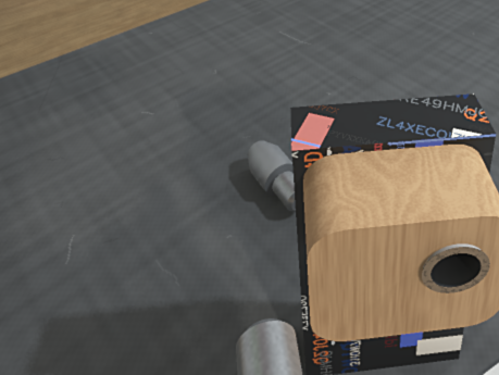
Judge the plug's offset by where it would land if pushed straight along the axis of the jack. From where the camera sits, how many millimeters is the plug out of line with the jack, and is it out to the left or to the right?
37.0 mm, to the left

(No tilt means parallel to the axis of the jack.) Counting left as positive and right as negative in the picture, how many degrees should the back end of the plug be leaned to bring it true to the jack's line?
8.7°

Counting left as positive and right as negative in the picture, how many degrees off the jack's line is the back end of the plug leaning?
-8.7°

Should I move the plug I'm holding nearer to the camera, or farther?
I should move it farther.

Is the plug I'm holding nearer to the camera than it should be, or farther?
It's nearer than it should be.
